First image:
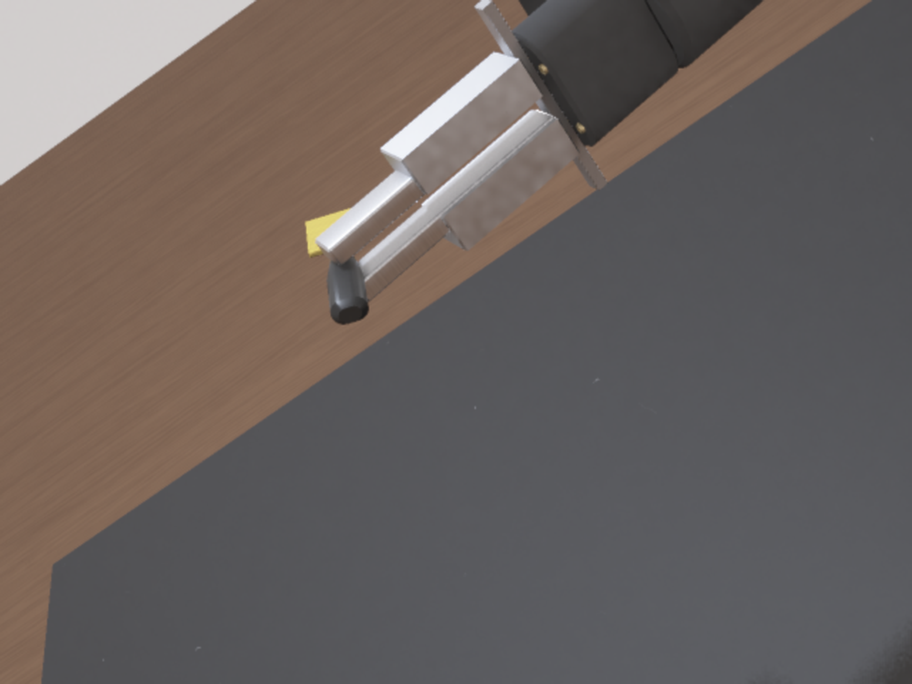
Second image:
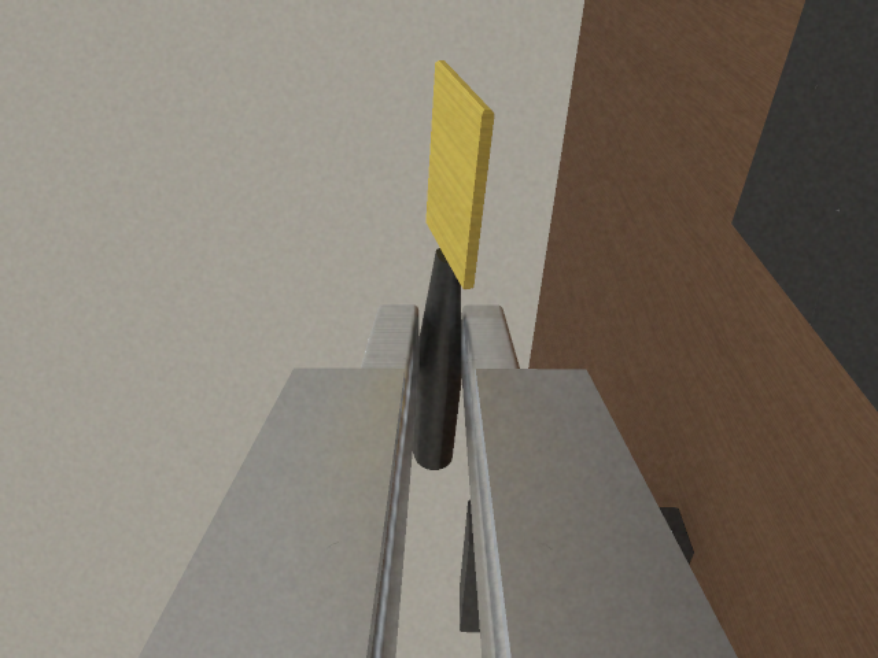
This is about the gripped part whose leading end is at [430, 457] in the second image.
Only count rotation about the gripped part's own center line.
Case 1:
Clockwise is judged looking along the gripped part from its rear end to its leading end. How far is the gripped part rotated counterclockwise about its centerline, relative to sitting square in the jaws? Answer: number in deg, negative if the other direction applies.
+17
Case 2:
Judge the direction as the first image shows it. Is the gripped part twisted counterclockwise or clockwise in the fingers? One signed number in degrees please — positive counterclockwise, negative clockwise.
-17
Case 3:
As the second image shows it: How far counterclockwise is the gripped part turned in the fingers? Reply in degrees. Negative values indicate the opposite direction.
+17
